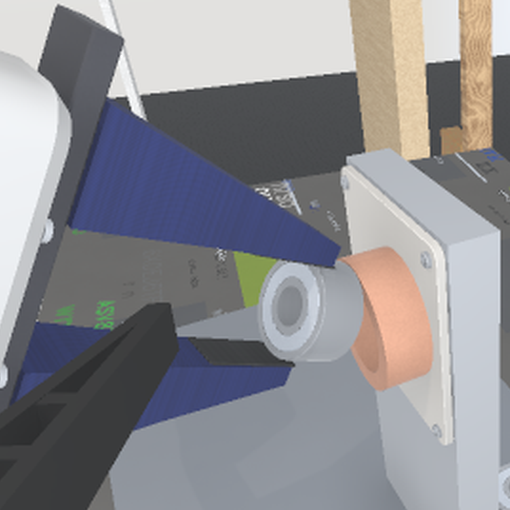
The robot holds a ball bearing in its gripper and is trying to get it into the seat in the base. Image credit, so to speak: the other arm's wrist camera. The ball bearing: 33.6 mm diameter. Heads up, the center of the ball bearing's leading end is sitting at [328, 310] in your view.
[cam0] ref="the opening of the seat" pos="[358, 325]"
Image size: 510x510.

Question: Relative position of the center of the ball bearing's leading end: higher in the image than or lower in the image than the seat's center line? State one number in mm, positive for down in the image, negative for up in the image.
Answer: -8
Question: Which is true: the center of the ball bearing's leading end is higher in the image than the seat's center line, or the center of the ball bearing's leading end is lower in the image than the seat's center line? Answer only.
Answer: Higher
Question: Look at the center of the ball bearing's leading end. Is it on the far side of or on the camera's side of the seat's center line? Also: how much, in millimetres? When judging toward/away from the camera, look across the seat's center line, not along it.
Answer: Hard to tell from this view: somewhere between 13 mm to the camera's side and 2 mm to the camera's side. I'd look again from closer, or from another side.
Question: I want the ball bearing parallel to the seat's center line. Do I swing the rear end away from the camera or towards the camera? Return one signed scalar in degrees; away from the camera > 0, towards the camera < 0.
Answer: 30
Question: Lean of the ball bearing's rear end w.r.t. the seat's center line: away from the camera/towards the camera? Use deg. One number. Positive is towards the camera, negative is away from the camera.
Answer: 30
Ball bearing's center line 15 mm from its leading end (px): [290, 306]
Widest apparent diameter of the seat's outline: 100 px
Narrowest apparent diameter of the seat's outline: 25 px
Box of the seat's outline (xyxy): [340, 277, 379, 372]
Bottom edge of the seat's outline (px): [374, 372]
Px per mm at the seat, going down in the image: 2.9
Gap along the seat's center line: 10 mm
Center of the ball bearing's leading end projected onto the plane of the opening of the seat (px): [356, 302]
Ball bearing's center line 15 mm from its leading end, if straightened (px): [283, 324]
